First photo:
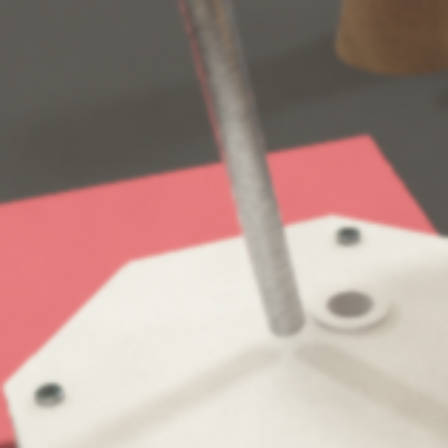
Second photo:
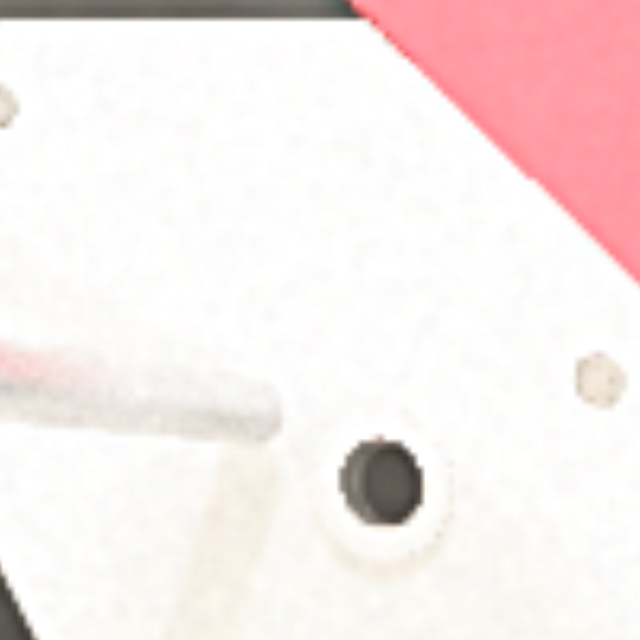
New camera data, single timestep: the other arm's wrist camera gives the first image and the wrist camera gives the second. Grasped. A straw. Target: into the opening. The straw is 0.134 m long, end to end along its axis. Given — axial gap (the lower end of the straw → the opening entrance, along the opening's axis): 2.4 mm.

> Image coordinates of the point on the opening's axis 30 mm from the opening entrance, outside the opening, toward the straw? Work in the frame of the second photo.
[357, 480]
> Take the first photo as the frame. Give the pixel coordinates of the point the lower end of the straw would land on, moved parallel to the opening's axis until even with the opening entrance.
[287, 335]
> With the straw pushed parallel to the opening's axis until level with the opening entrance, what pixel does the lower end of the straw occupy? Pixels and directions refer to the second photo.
[256, 411]
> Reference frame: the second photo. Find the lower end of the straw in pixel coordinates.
[253, 410]
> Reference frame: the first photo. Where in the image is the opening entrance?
[350, 304]
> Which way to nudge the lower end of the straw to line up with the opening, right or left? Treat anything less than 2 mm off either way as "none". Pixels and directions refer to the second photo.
Right
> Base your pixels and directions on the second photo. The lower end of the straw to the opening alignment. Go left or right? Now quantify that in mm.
10.9 mm right
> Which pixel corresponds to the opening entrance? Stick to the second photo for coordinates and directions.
[381, 482]
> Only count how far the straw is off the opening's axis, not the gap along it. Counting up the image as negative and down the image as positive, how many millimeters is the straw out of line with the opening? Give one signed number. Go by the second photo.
-6.0 mm
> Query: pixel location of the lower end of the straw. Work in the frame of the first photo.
[286, 322]
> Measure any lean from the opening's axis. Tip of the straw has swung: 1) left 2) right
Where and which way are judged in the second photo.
2
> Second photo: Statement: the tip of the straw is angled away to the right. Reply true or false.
true
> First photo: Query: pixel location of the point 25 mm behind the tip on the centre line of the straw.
[256, 204]
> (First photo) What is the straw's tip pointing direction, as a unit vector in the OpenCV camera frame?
[0.18, 0.62, 0.76]
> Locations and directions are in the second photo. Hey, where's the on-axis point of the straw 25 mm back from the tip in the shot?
[145, 397]
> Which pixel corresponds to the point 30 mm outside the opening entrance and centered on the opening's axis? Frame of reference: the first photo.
[343, 134]
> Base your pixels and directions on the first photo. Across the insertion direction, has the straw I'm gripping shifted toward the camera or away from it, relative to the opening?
It has shifted toward the camera.
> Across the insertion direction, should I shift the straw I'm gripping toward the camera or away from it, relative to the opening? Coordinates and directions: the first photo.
I should shift it away from the camera.
